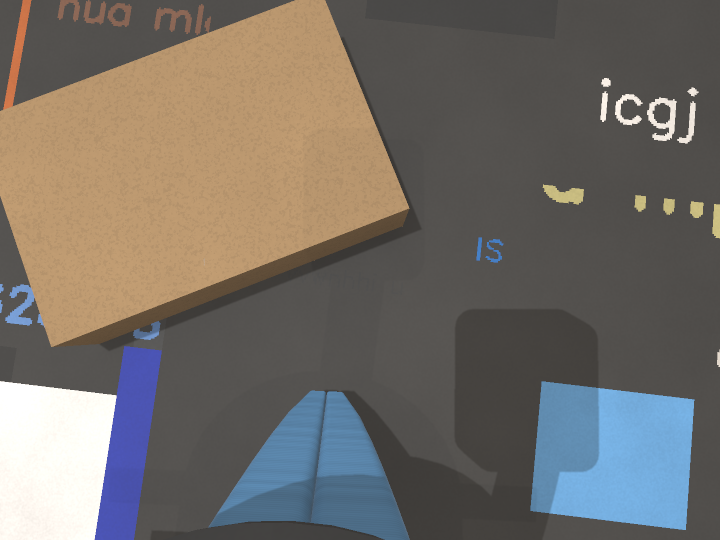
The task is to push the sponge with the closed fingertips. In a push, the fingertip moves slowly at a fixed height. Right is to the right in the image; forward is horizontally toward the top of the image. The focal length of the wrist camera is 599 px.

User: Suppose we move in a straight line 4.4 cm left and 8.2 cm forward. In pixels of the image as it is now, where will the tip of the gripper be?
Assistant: (182, 135)

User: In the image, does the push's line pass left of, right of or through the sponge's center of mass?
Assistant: Through it

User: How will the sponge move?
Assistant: It slides along with almost no turn.
